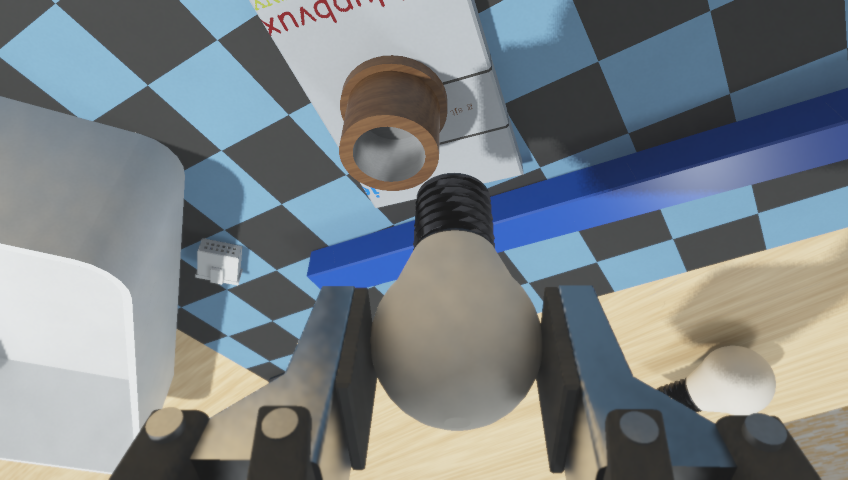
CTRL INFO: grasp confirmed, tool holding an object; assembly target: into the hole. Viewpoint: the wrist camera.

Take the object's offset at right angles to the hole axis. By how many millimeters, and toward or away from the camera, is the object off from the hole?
5.4 mm toward the camera.
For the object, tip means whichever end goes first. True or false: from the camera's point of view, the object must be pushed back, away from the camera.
True
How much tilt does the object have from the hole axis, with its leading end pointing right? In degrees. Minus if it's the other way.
-0.6
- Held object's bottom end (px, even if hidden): (453, 198)
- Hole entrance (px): (389, 155)
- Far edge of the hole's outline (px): (389, 181)
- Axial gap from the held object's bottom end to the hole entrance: 1.91 cm
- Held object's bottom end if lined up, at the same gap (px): (383, 211)
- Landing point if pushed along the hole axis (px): (452, 142)
